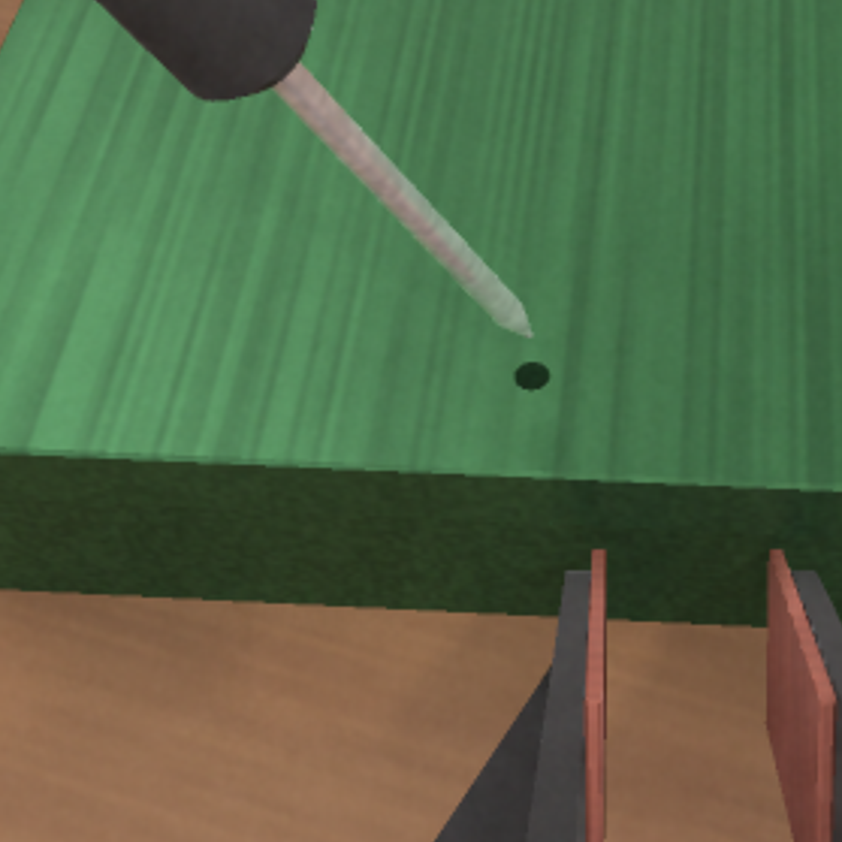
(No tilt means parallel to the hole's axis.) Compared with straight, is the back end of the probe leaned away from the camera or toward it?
Toward the camera

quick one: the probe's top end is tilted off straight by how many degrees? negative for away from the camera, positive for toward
+6°

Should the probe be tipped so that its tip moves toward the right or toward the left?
Its tip should move toward the left.

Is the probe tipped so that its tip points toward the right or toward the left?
Its tip points toward the right.

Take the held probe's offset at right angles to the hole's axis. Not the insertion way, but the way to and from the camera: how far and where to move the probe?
1.0 mm farther from the camera
